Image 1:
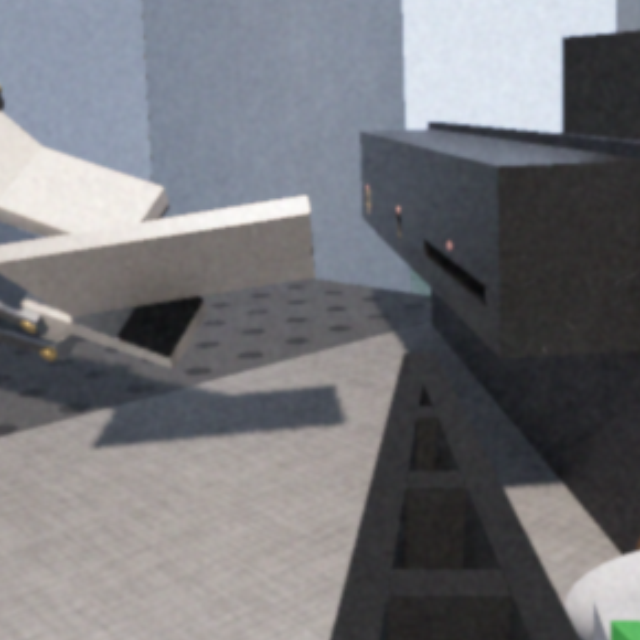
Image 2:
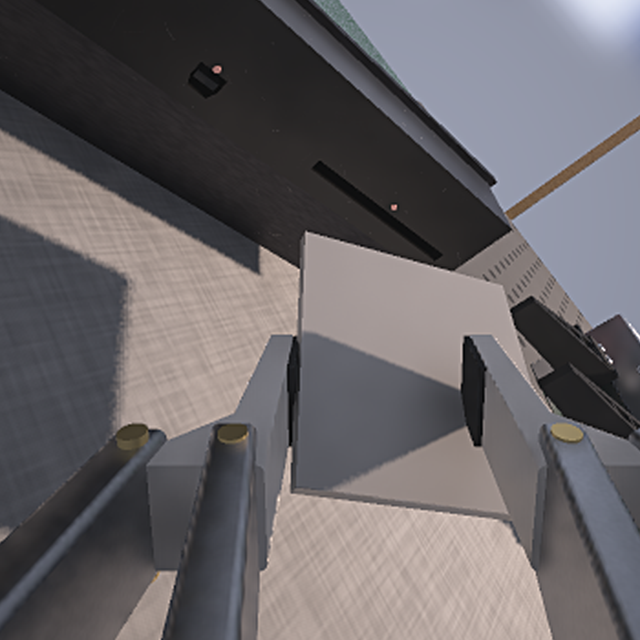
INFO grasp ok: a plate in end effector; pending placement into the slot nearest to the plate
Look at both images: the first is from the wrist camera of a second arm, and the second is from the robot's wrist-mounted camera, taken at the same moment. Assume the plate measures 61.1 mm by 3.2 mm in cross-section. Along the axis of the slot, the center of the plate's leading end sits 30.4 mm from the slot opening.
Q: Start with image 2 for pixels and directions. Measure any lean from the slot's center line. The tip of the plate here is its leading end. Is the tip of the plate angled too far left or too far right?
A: Too far right
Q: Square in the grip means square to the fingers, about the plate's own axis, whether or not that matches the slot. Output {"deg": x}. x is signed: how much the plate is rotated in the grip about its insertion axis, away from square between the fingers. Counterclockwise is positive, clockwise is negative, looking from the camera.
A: {"deg": -23}
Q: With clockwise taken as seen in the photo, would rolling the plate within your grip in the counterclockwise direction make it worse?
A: No
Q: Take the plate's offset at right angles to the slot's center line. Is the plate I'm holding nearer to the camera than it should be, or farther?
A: It's nearer than it should be.
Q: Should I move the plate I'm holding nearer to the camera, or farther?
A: I should move it farther.
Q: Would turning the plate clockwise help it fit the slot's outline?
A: Yes.
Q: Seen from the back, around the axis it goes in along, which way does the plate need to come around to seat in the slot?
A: Clockwise
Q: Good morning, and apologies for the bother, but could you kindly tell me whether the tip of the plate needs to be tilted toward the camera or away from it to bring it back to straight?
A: Away
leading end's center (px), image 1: (311, 242)
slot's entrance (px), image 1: (450, 267)
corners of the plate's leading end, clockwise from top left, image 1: (307, 196), (310, 212), (315, 277), (313, 265)
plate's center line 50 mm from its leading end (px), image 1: (92, 277)
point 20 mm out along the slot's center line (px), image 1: (361, 272)
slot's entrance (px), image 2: (382, 215)
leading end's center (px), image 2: (407, 263)
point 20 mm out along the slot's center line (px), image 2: (394, 258)
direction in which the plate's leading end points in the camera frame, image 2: [-0.03, -0.70, 0.71]
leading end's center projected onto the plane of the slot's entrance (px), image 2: (386, 195)
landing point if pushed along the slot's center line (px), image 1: (444, 236)
